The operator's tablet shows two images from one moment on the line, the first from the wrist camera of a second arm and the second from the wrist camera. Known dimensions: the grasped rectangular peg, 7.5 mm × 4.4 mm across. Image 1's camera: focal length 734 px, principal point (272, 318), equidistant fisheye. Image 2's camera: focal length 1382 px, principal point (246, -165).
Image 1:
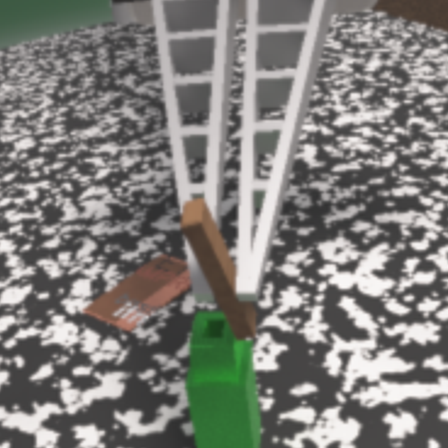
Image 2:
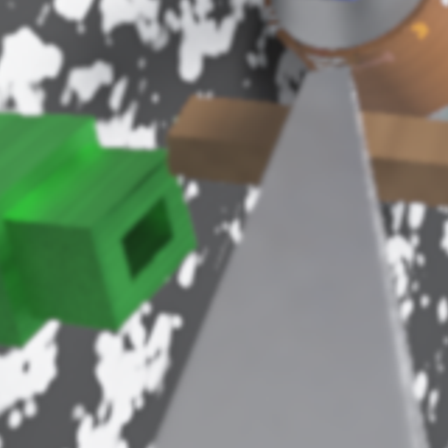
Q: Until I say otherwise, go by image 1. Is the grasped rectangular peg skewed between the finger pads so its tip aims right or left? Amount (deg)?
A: Right, 11 deg
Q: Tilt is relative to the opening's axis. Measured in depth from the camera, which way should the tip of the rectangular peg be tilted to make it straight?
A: Toward the camera
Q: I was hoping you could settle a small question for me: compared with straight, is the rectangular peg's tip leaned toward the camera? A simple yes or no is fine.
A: No
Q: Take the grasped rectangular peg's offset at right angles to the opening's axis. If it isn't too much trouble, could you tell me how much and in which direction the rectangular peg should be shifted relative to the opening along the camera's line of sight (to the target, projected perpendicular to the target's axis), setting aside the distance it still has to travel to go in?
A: 5.8 mm away from the camera
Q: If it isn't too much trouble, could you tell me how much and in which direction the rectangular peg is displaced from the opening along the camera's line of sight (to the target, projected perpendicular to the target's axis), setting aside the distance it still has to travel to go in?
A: 5.8 mm toward the camera
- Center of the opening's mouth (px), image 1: (214, 327)
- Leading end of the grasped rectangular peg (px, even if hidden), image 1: (247, 328)
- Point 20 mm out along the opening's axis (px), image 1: (203, 256)
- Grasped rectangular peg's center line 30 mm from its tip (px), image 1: (204, 238)
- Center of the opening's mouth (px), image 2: (149, 238)
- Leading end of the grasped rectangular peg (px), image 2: (177, 134)
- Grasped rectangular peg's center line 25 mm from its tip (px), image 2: (440, 162)
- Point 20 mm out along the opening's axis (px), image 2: (335, 259)
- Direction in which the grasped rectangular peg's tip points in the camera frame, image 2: [-0.97, -0.05, 0.25]
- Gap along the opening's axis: 2.8 mm
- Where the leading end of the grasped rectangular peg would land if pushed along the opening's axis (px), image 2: (153, 133)
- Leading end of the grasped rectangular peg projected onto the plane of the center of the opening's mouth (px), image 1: (248, 337)
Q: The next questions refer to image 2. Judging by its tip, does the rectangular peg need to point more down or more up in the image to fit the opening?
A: down
